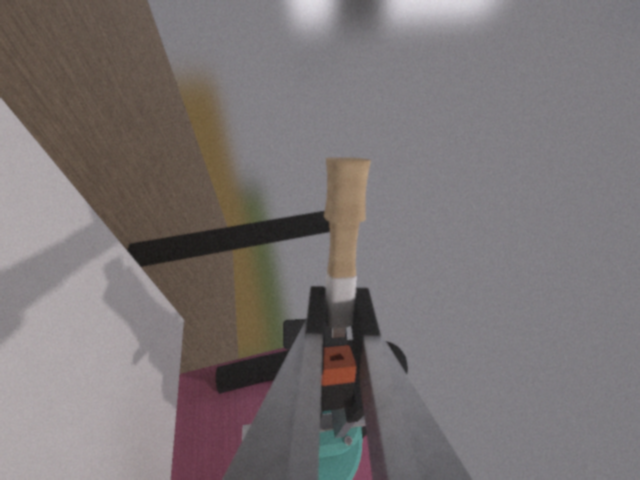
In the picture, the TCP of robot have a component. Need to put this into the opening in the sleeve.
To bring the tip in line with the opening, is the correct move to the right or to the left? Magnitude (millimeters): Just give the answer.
0.0 mm
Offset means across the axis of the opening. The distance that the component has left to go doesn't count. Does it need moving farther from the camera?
No.
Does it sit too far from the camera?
Yes.
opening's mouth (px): (336, 357)
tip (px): (337, 334)
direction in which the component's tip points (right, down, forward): [-0.02, 0.93, 0.37]
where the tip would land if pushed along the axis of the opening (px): (336, 351)
